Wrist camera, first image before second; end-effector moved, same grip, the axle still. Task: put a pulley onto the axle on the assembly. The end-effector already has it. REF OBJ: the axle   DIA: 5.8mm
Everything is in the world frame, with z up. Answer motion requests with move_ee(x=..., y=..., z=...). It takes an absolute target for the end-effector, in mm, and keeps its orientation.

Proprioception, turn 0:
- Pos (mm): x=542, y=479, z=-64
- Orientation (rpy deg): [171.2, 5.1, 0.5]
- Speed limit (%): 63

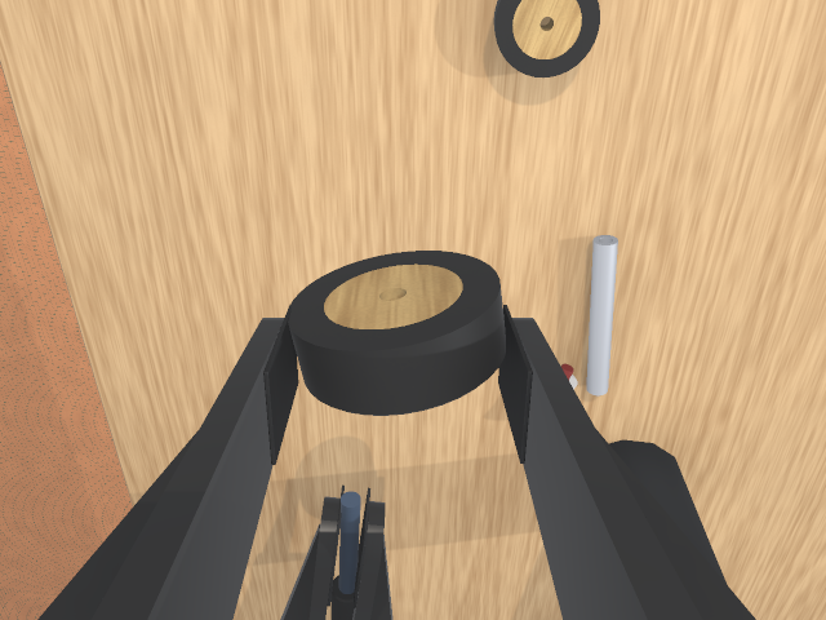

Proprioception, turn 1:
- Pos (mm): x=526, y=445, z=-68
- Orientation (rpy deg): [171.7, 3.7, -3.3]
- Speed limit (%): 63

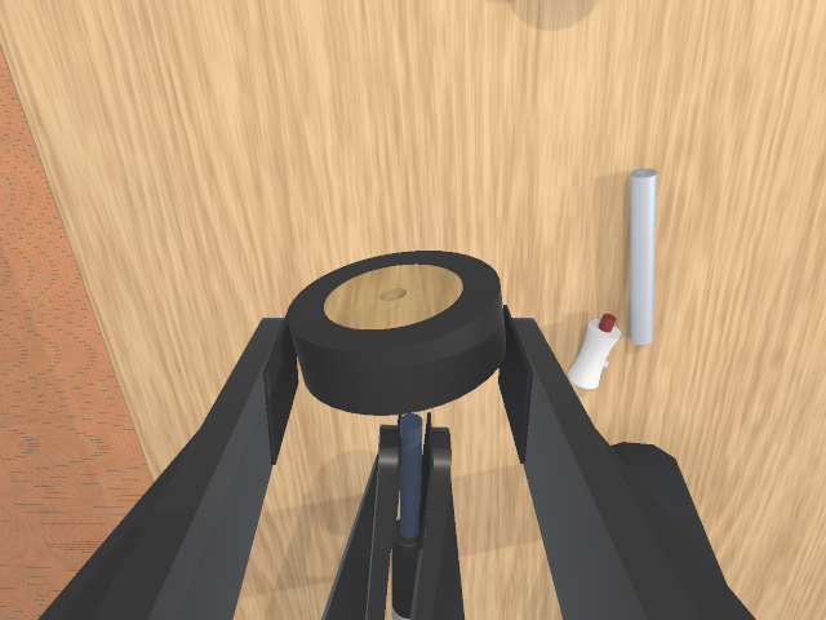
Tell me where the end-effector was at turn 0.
x=542, y=479, z=-64
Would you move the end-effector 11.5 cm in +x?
move_ee(x=641, y=445, z=-68)
